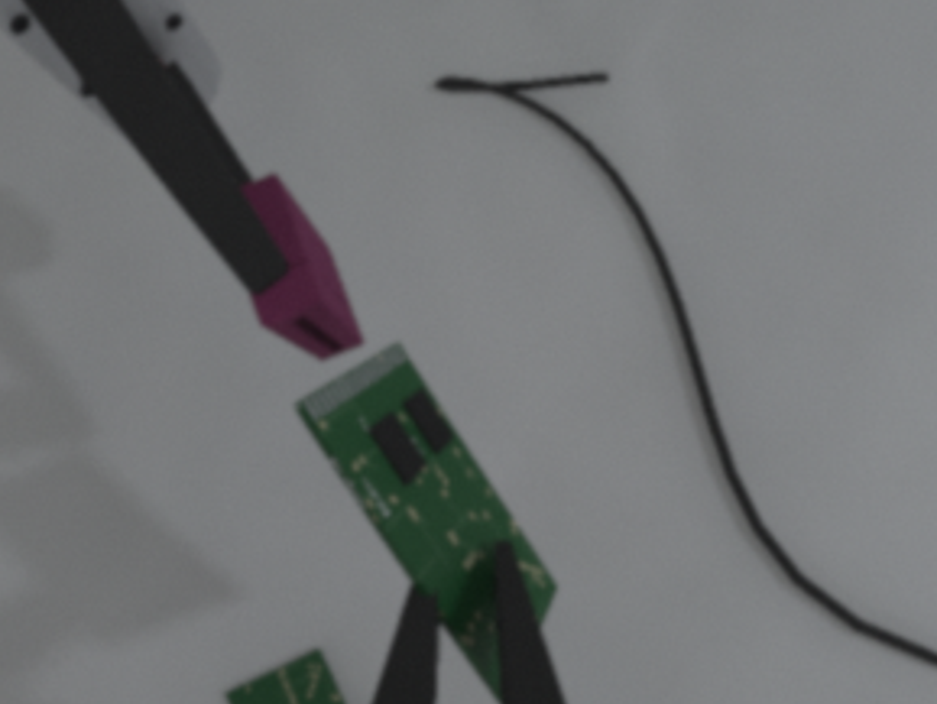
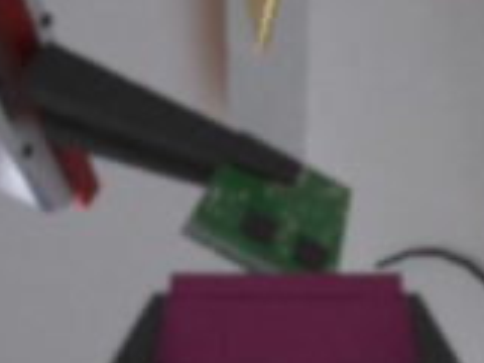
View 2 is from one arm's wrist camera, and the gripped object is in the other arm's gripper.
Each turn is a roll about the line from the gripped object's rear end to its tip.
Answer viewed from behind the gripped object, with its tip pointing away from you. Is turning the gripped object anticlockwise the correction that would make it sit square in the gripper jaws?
No
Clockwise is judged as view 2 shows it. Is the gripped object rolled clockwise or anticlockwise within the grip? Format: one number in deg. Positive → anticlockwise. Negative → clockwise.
-22.7
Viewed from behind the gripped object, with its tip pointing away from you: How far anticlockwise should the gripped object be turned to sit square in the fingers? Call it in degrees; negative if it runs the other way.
-22.7
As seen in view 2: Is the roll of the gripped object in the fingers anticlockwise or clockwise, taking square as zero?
Clockwise
